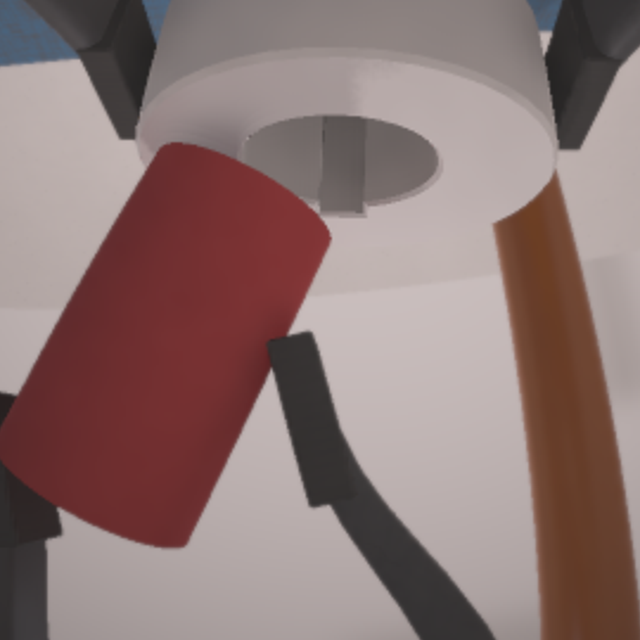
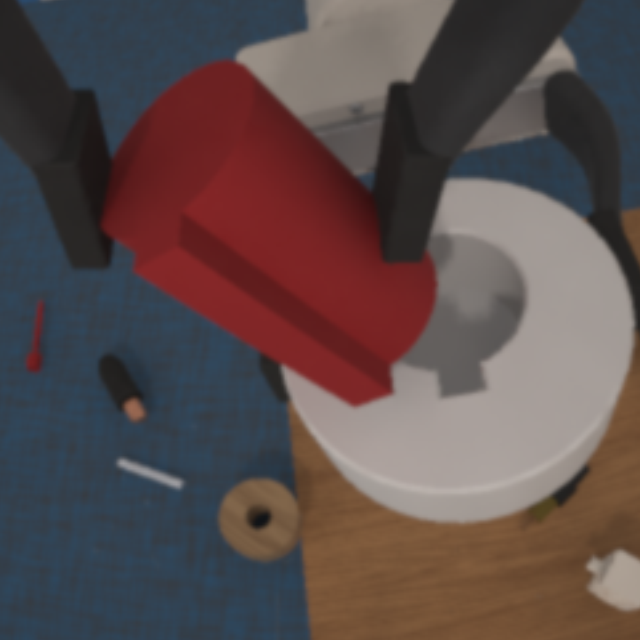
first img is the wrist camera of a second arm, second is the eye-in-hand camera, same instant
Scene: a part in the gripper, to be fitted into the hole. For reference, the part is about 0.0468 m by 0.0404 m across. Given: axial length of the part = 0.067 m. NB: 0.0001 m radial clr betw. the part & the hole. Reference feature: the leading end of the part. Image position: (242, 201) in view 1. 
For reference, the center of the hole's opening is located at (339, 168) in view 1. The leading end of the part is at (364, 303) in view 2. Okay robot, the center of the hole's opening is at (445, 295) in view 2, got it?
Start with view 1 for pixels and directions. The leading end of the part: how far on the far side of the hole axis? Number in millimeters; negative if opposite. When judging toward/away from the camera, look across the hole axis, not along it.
4.6
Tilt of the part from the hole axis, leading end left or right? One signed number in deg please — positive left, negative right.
-20.9
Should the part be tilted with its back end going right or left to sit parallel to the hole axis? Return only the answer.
right
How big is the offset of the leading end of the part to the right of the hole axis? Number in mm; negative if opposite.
-19.5
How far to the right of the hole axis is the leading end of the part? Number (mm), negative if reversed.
-19.5
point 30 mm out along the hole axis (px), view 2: (432, 223)
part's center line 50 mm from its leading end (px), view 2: (229, 193)
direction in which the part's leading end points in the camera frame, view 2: [0.62, 0.50, 0.61]
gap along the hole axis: 7.3 mm
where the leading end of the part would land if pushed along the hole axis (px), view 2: (369, 317)
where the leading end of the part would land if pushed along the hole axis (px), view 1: (245, 169)
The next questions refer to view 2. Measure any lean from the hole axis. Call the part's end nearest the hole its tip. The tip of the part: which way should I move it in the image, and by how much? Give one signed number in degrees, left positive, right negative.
20.6°
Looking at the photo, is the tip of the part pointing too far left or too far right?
It's pointing too far right.
